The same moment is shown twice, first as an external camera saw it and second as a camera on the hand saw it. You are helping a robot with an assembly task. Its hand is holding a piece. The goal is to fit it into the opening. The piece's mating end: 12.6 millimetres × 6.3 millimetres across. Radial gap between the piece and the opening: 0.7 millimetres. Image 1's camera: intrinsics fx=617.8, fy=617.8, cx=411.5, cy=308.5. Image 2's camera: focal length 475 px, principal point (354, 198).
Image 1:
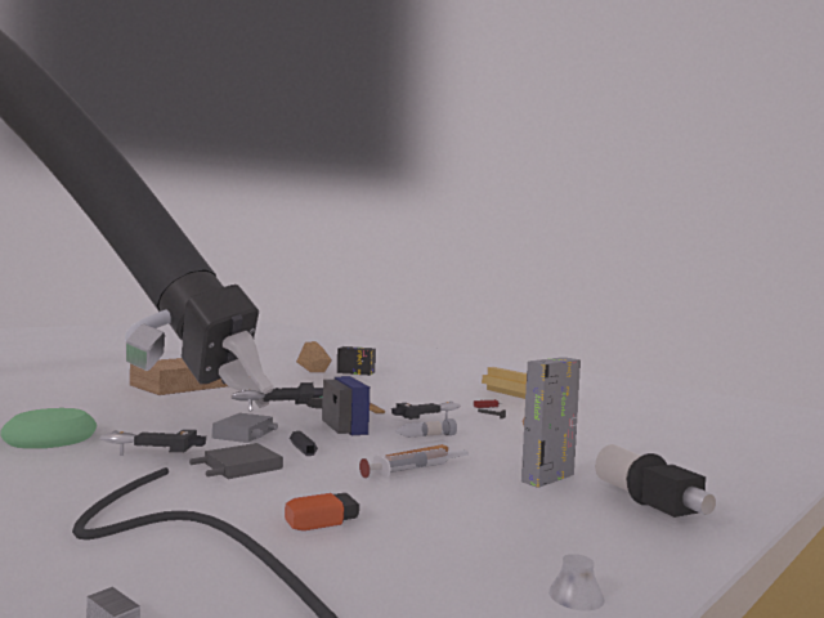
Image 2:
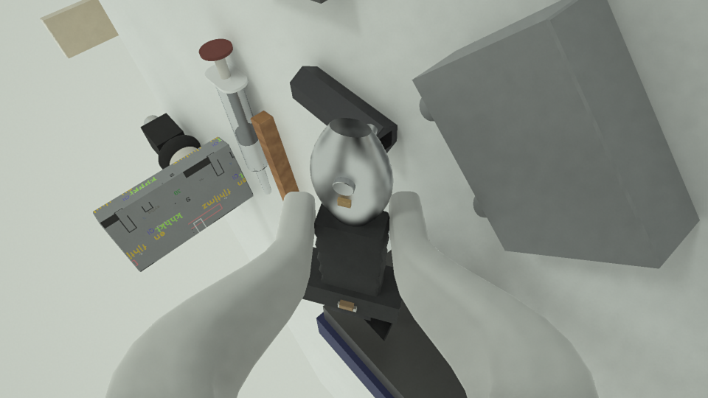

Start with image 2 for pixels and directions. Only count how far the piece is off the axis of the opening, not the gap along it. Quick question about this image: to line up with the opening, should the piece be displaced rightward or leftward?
It should be displaced rightward.
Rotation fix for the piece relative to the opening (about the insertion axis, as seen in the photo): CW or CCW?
CW
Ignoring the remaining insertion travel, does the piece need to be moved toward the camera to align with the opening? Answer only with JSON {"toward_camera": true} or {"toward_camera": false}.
{"toward_camera": false}
